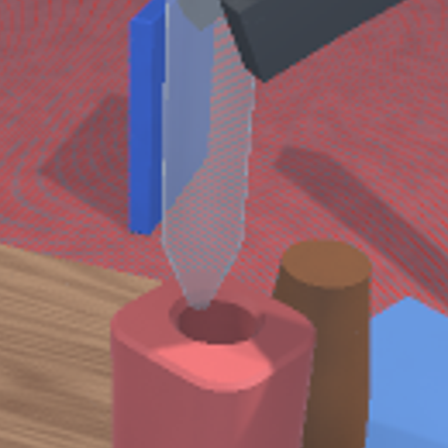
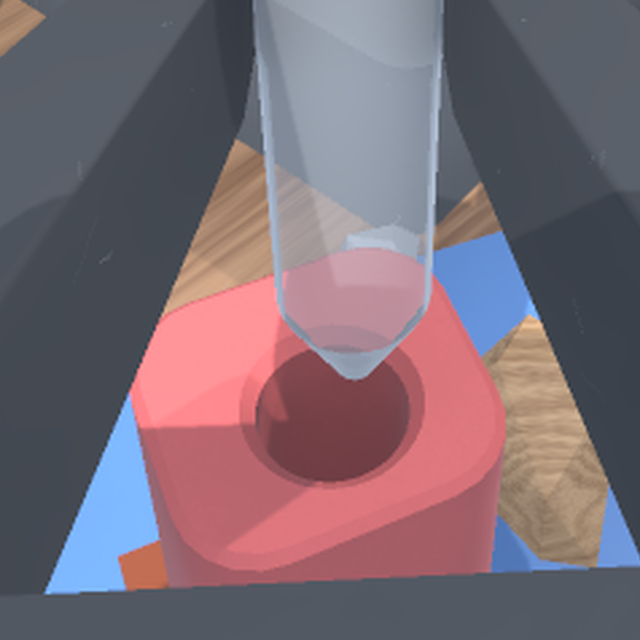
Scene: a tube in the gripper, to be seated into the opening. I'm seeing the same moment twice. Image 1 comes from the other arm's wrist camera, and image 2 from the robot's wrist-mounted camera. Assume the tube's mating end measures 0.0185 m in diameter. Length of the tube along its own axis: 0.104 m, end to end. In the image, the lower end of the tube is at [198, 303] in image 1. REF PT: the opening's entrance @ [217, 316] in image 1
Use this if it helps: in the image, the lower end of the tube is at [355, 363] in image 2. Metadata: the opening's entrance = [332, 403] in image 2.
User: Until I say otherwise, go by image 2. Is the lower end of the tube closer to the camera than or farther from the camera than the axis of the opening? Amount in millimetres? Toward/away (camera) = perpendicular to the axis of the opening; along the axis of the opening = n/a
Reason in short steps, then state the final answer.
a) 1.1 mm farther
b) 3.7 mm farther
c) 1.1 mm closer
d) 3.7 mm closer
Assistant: Image 2: bottom at [355, 363], opening at [332, 403]
Image 1: bottom at [198, 303], opening at [217, 316]
Let g be the gap along the axis, d the offset away from image 2's camera, and s the offset to the right in image 2
s ≈ 2.9 mm
In image 2 it looks 4.6 mm out along the axis: 0.52 g + 0.86 d - 0.01 s = 4.6
In image 1 it looks 2.6 mm out along the axis: 0.83 g - 0.29 d + 0.47 s = 2.6
Solving: g = 2.8 mm, d = 3.7 mm
Answer: b
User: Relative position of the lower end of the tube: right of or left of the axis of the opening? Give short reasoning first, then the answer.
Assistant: Bottom at [355, 363], opening at [332, 403]
Gap along the axis ≈ 2.8 mm
Pushed straight in, it lands at [355, 375]
Its miss has a component of 23.4 px right
Scale that way ≈ 7.96 px/mm
Offset = 23.4 / 7.96 = 2.9 mm
Answer: Right
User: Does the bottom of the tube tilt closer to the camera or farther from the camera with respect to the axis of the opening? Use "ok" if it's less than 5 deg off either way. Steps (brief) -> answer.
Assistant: If it were straight, the tube would be seen about 33° from end-on
It's seen about 33° from end-on
Its rear end leans 33 - 33 = 0°
Answer: ok
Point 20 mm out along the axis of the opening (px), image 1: [222, 240]
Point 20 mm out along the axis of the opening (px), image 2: [329, 311]
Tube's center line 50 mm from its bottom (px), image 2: [350, 97]
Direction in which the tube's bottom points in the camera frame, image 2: [-0.05, 0.72, 0.69]
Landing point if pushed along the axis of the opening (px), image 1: [197, 313]
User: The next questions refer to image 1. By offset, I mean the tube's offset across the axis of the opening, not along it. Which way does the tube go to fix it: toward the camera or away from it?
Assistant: Toward the camera, 0.6 mm.
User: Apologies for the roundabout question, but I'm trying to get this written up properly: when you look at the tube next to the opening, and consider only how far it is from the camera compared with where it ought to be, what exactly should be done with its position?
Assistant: Move it closer to the camera
